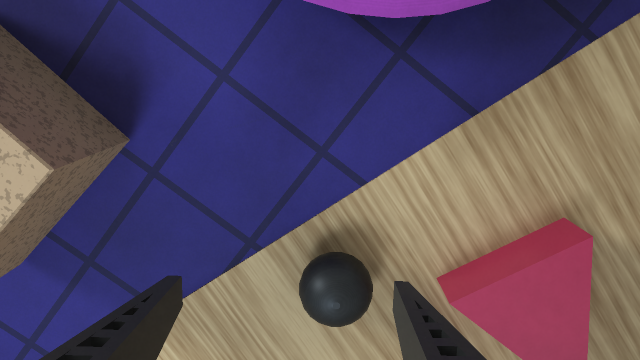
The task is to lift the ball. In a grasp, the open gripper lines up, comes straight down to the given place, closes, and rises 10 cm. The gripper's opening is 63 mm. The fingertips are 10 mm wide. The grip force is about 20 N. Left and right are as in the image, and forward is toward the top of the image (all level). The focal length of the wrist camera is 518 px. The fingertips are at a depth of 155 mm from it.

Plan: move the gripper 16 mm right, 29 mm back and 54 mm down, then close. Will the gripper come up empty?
No

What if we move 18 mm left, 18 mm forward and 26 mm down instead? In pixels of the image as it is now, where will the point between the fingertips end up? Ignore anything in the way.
(239, 210)

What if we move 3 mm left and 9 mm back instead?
(279, 321)

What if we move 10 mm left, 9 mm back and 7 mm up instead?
(252, 331)
